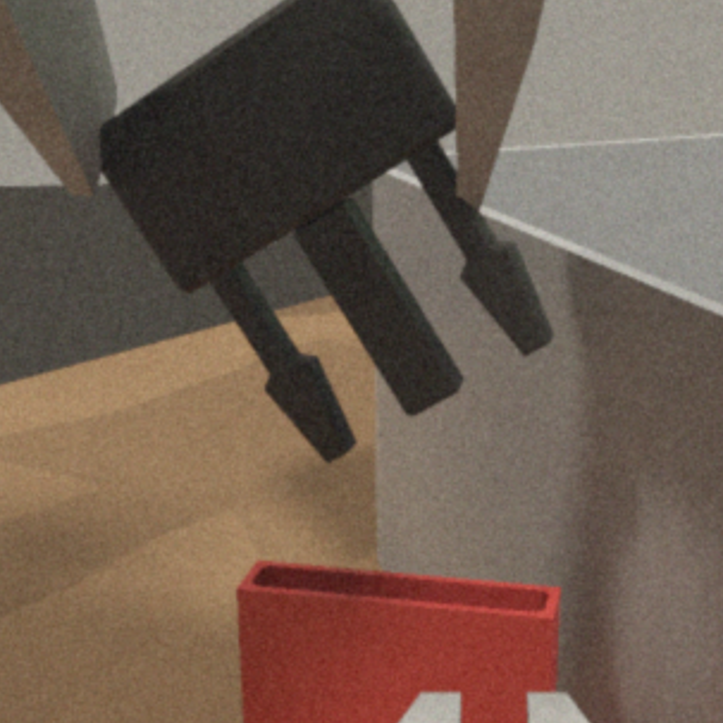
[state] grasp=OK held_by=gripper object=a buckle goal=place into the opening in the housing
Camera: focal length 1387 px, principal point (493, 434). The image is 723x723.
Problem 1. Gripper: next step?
Swing the buckle's tail end 31.7° right and 9.9° towards the camera, pivoting on its bottom. Move the buckle 5 mm left and 1 mm towards the camera. Then push it straight in.
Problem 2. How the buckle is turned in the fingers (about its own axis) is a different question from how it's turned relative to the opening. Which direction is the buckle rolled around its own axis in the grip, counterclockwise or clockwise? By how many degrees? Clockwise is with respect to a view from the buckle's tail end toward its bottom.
clockwise, 12.0°
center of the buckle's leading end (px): (438, 400)
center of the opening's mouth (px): (399, 588)
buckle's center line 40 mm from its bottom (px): (260, 115)
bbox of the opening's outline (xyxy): [248, 564, 549, 613]
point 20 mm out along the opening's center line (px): (398, 444)
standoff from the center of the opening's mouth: 25 mm
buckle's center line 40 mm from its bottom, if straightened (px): (440, 67)
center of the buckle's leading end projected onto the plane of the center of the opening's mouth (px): (436, 585)
